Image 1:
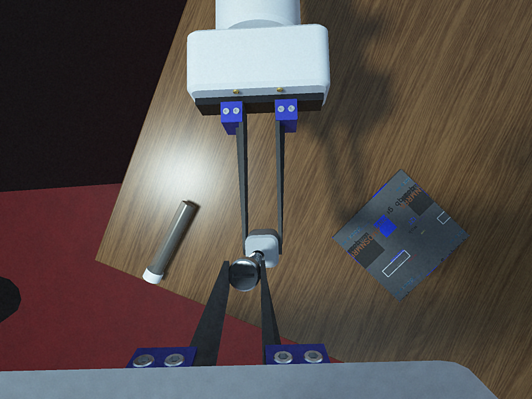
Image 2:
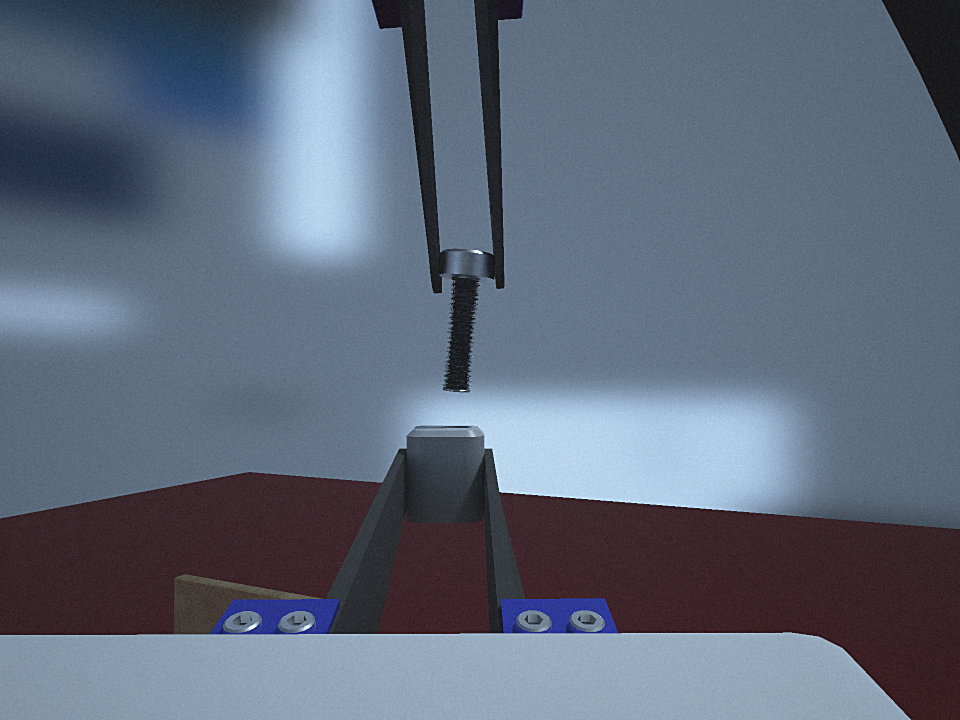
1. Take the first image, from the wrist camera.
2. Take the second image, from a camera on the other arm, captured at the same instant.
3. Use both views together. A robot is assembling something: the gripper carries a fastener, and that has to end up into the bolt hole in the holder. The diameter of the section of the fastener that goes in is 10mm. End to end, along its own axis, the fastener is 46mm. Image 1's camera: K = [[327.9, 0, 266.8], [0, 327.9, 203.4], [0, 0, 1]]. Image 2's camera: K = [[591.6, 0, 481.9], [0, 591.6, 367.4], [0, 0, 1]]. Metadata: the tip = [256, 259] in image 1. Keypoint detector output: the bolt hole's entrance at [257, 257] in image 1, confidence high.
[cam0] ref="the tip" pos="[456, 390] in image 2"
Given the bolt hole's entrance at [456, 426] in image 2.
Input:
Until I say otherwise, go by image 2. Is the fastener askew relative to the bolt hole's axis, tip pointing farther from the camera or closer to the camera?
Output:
farther

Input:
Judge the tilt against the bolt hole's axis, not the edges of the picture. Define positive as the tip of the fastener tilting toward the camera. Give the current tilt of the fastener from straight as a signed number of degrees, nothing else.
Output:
-4

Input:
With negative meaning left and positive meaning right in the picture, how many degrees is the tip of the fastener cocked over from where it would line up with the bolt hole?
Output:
-5°

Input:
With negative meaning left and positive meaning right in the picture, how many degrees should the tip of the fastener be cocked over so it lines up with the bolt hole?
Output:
5°

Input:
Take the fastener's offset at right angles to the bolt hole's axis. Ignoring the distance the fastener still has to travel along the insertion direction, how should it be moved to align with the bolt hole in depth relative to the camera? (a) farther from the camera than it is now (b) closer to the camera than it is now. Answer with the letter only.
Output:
a

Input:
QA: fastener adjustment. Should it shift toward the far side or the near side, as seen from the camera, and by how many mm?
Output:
Far side, 1.8 mm
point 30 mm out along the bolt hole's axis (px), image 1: [254, 269]
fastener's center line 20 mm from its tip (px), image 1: [251, 265]
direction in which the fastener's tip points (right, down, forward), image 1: [0.13, -0.04, 0.99]
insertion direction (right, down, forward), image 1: [0.04, -0.10, 0.99]
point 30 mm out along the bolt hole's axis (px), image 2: [456, 338]
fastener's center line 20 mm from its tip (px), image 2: [461, 331]
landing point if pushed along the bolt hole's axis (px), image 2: [456, 427]
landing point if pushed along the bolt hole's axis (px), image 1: [257, 254]

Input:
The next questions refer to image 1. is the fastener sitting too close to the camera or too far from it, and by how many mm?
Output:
too close to the camera, 1.7 mm

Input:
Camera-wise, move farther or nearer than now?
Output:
Farther
